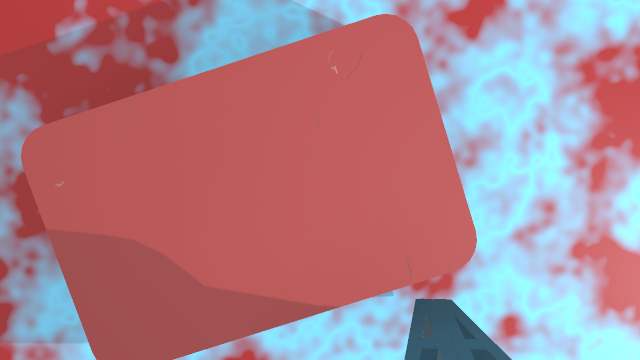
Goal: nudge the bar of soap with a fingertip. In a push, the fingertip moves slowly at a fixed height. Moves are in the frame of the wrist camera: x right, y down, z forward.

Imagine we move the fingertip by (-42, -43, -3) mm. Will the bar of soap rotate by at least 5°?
Yes

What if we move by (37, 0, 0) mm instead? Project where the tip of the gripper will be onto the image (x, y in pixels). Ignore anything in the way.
(571, 310)

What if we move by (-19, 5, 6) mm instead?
(359, 321)
